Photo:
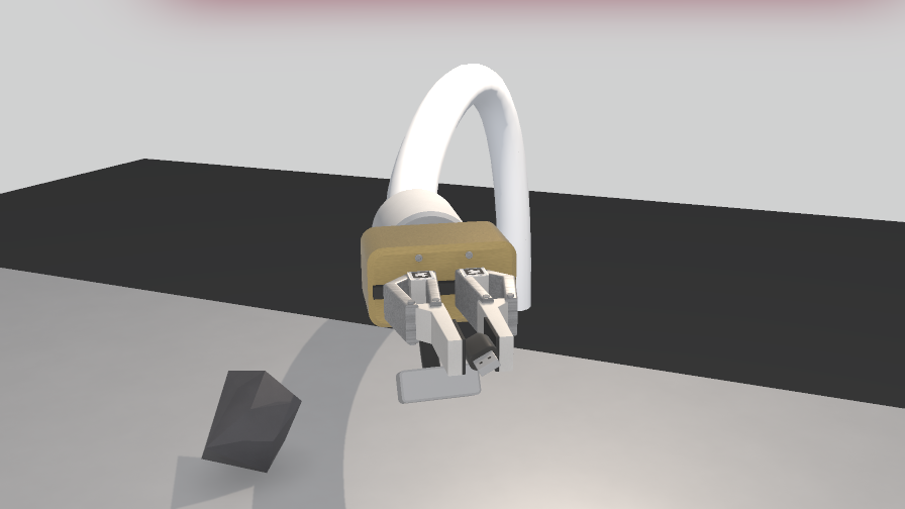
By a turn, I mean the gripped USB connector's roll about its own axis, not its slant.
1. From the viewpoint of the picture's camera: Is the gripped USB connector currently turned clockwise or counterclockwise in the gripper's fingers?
counterclockwise
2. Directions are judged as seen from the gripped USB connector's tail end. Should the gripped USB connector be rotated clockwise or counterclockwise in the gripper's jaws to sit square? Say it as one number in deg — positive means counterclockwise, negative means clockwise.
28
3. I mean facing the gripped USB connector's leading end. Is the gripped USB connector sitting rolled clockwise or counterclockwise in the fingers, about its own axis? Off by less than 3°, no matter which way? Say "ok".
counterclockwise
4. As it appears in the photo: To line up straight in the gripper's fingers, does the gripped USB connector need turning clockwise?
yes
